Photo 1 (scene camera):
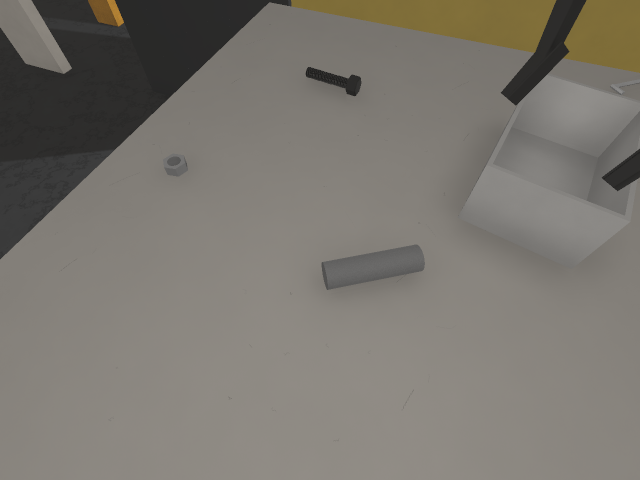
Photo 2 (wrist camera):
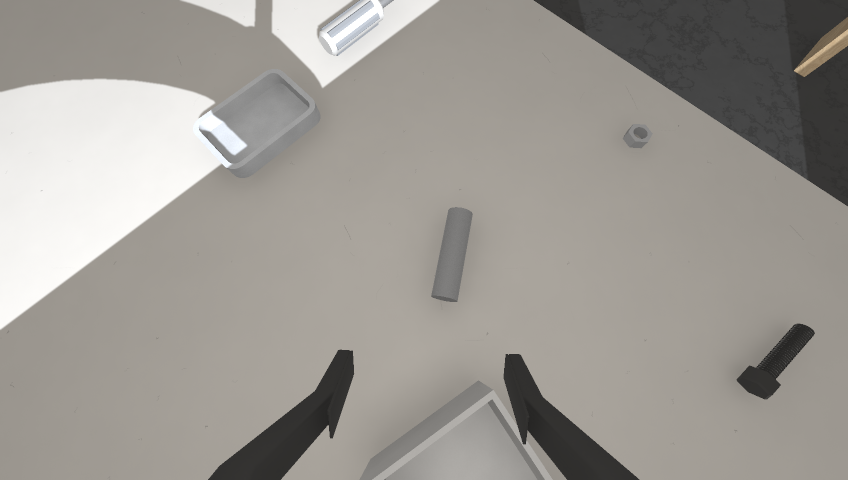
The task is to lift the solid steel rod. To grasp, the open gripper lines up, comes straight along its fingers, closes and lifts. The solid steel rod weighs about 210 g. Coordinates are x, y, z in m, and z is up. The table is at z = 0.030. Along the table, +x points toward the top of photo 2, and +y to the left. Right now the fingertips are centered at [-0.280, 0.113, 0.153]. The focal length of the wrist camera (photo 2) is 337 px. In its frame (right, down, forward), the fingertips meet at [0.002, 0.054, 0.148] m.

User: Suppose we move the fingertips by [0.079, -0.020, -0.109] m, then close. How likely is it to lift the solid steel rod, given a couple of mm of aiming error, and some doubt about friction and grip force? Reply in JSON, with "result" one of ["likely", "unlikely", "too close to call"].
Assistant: {"result": "likely"}

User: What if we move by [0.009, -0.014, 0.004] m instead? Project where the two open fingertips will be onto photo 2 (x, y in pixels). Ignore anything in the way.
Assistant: [384, 341] and [536, 345]

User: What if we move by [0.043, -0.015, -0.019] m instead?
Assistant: [394, 274] and [518, 277]

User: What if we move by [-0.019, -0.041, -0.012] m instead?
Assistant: [447, 406] and [593, 410]

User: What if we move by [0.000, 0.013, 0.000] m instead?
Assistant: [323, 361] and [473, 365]

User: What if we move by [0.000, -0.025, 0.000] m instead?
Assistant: [411, 361] and [562, 365]

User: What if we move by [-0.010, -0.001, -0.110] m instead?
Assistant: [385, 371] and [474, 373]

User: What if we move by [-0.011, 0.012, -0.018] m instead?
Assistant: [335, 386] and [472, 389]
